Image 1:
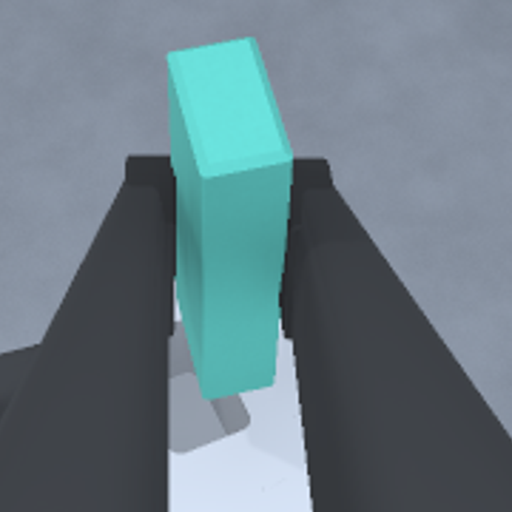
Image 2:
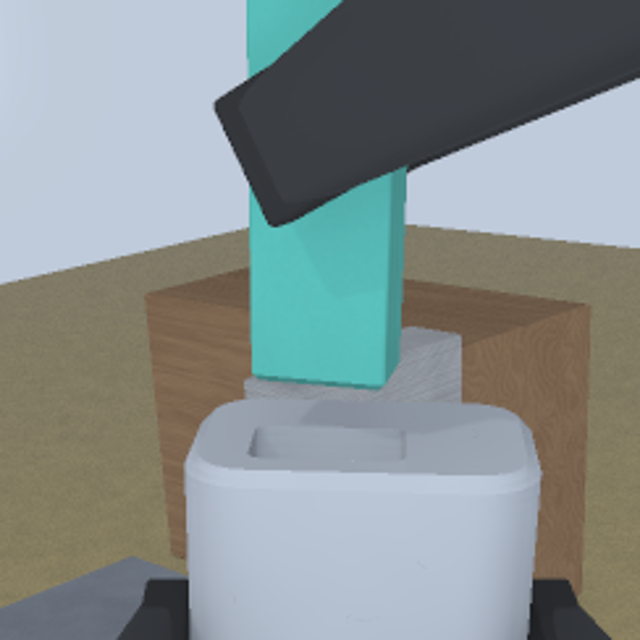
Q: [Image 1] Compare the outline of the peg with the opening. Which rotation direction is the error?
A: Clockwise
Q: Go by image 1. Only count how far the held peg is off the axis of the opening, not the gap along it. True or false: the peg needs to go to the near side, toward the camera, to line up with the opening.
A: True
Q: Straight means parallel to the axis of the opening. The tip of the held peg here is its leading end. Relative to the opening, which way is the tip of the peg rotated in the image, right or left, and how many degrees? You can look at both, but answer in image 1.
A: Right, 2 degrees
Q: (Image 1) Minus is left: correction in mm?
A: -5 mm
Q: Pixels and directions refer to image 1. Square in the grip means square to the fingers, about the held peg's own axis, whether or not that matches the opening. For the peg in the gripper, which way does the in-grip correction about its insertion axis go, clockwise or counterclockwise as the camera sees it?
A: clockwise
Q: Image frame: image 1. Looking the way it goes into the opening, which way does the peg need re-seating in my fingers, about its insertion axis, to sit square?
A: Clockwise
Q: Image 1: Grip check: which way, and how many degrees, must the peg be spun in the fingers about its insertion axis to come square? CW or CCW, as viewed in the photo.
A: CW 13°
